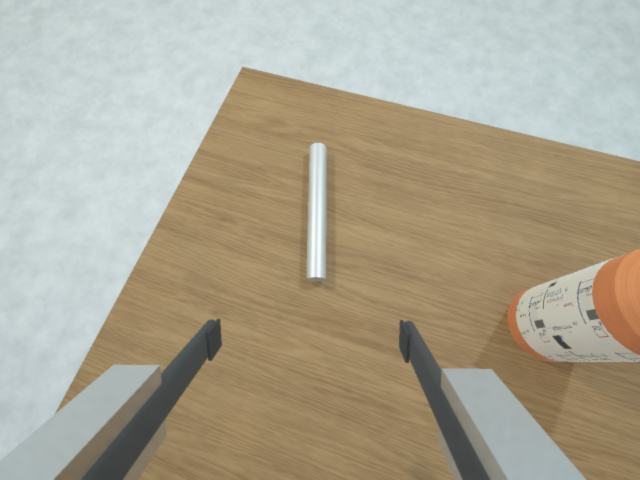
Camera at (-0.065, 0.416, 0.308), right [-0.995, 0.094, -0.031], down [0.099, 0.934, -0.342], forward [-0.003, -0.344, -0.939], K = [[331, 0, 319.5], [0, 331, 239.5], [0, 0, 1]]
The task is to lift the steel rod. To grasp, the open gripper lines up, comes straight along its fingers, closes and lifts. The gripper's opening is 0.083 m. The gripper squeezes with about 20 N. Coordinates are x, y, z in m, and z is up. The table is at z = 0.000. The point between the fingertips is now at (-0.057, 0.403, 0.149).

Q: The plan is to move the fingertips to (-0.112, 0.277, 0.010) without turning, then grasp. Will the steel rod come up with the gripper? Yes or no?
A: No
